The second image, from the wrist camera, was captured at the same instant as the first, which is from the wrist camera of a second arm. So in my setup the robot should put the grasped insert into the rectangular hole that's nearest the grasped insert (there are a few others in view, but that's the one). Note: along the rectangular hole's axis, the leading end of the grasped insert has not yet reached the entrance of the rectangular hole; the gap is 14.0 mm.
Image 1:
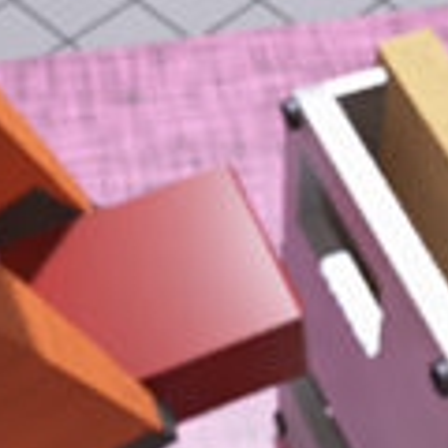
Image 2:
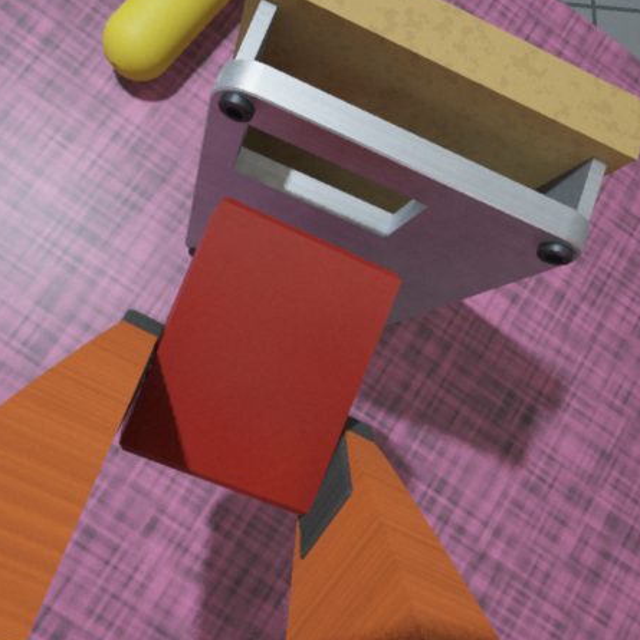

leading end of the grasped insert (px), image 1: x=271, y=265
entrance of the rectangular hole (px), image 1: x=335, y=251
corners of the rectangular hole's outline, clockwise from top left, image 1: x=299, y=142, x=381, y=287, x=372, y=362, x=296, y=220
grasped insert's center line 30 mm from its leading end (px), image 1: x=129, y=321
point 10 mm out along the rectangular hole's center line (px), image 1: x=289, y=266
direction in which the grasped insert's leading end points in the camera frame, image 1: [0.93, -0.35, 0.12]
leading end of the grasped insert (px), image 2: x=301, y=242
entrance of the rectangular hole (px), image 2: x=322, y=186
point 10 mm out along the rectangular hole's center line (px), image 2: x=306, y=228
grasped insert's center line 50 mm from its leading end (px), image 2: x=208, y=469
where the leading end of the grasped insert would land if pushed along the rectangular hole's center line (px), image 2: x=325, y=183
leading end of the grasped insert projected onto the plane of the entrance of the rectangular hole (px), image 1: x=336, y=245
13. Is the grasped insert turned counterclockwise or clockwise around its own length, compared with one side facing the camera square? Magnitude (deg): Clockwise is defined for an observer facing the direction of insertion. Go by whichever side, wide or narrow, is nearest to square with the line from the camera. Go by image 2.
clockwise, 10 degrees
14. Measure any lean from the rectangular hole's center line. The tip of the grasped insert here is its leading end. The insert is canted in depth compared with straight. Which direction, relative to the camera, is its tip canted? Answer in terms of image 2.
Toward the camera
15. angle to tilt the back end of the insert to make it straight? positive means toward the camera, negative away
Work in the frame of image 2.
+7°
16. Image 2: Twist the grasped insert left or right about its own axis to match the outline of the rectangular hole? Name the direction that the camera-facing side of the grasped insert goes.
left
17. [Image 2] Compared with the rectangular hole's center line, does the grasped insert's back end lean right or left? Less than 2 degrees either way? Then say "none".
none
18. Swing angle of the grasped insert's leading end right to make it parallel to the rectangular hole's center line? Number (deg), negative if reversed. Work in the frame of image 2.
-1
